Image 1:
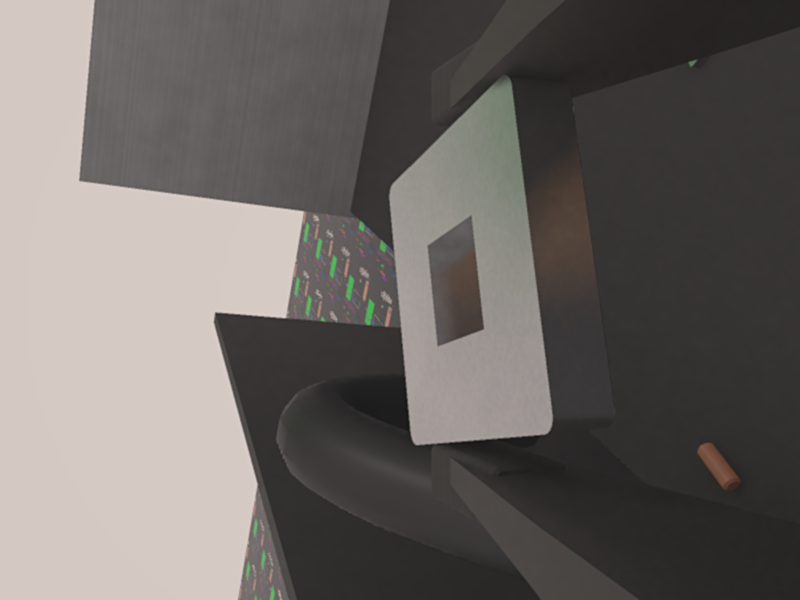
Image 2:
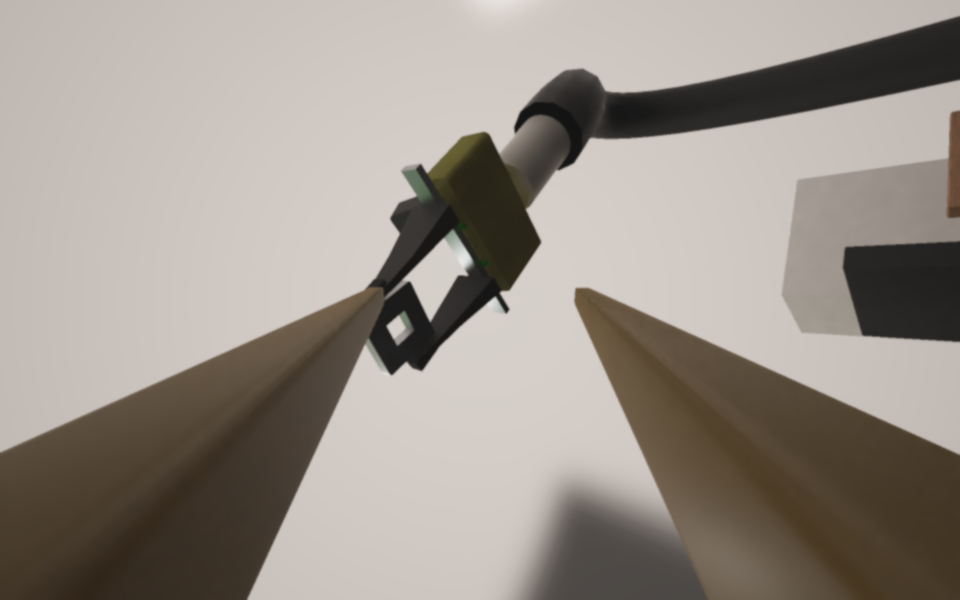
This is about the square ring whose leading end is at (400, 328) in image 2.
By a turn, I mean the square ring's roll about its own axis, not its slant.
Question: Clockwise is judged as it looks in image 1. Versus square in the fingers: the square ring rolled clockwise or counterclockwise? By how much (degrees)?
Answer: 12 deg counterclockwise
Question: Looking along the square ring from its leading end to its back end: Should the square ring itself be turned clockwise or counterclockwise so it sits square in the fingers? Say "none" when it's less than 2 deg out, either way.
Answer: counterclockwise
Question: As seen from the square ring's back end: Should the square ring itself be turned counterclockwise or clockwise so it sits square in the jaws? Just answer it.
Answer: clockwise
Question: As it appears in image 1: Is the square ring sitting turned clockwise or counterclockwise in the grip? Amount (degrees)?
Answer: 12 deg counterclockwise
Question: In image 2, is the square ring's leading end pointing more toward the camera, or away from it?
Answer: toward
